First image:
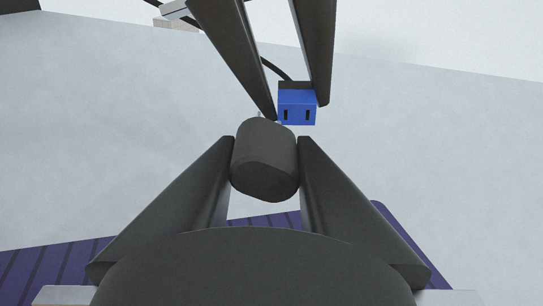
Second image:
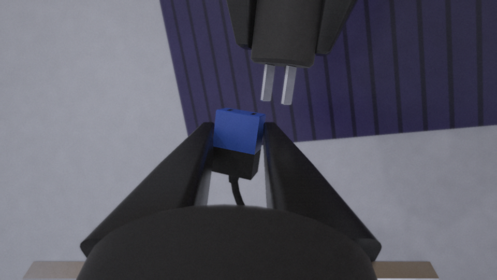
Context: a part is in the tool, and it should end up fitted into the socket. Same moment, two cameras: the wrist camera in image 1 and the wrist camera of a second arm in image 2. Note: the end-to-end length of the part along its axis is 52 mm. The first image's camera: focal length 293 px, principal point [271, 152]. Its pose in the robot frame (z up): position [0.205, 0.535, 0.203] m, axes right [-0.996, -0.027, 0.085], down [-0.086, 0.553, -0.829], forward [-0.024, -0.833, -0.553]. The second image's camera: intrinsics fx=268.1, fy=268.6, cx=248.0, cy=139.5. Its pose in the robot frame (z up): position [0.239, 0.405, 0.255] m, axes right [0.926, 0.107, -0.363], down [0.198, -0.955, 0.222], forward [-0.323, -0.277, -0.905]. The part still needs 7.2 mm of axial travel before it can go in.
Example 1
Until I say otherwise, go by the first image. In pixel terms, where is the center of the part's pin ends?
[267, 120]
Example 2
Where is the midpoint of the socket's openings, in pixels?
[296, 115]
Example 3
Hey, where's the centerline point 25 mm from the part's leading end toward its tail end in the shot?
[266, 146]
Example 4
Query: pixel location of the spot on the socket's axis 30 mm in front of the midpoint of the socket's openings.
[298, 144]
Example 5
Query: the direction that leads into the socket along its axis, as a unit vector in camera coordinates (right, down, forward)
[0.03, -0.60, 0.80]
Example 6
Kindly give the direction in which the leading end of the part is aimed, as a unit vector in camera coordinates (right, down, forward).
[0.02, -0.60, 0.80]
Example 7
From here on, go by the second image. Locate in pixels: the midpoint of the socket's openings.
[241, 111]
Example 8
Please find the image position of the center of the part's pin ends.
[275, 102]
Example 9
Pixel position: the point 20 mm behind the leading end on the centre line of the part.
[281, 60]
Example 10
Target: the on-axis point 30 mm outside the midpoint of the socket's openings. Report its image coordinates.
[249, 51]
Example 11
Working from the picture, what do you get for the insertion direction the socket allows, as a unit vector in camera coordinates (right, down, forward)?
[-0.13, 0.97, 0.22]
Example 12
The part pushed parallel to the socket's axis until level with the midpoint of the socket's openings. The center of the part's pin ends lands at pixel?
[273, 117]
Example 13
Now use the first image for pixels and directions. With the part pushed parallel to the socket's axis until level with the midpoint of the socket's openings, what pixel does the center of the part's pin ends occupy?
[267, 113]
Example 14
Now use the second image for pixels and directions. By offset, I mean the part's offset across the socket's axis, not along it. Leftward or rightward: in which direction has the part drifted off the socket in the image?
Rightward
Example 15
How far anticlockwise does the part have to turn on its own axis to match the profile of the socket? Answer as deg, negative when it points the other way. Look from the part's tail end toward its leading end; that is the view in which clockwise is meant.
27
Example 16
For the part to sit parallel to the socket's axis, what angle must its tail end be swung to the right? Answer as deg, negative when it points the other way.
1
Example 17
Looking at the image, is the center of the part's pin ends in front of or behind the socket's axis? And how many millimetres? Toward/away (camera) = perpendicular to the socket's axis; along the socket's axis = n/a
4.4 mm in front
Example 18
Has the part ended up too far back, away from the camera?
No
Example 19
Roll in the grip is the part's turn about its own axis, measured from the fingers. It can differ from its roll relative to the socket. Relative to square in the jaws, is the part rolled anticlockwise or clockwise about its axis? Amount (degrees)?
27 degrees clockwise
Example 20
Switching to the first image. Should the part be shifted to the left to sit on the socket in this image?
No
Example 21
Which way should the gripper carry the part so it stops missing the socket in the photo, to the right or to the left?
It should carry it to the right.
